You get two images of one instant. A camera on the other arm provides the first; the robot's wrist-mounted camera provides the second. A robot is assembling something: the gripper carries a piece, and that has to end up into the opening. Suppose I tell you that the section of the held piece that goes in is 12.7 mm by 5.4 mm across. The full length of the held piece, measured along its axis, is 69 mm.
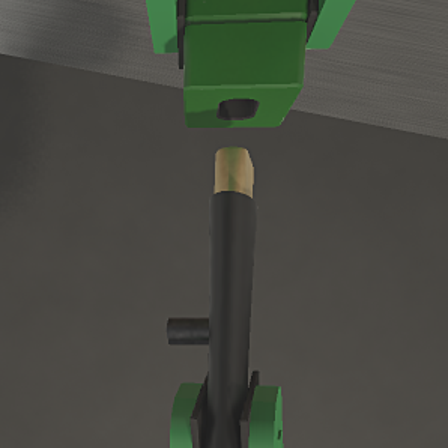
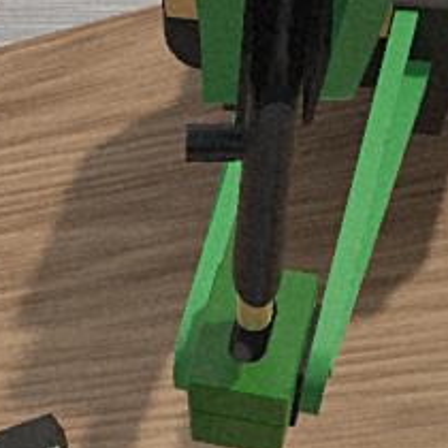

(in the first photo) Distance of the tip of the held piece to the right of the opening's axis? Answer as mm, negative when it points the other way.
0.0

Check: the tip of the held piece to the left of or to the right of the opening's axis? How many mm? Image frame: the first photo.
0.0 mm

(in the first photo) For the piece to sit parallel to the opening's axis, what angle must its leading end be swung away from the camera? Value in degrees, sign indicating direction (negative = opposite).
-9

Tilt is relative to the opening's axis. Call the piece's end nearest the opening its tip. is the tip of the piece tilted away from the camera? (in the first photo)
yes

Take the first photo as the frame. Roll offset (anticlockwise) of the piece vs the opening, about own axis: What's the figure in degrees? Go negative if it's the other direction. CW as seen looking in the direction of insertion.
13

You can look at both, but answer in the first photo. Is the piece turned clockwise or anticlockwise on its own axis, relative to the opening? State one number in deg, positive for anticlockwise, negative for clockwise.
13

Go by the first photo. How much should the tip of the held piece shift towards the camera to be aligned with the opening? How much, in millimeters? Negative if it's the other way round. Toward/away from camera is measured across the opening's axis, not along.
0.2

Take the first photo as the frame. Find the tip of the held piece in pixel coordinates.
(235, 159)

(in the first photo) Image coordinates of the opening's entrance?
(237, 110)

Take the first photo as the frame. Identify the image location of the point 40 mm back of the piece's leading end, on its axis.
(227, 390)

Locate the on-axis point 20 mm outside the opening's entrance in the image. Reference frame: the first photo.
(232, 230)

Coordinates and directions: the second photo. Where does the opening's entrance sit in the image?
(252, 327)

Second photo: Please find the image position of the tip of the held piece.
(253, 301)

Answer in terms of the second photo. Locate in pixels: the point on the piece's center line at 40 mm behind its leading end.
(275, 66)

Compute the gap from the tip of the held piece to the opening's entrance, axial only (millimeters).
8.0 mm

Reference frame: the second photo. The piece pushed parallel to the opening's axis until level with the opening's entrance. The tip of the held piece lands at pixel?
(252, 329)

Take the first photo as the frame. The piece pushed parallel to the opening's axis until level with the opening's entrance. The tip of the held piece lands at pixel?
(237, 110)
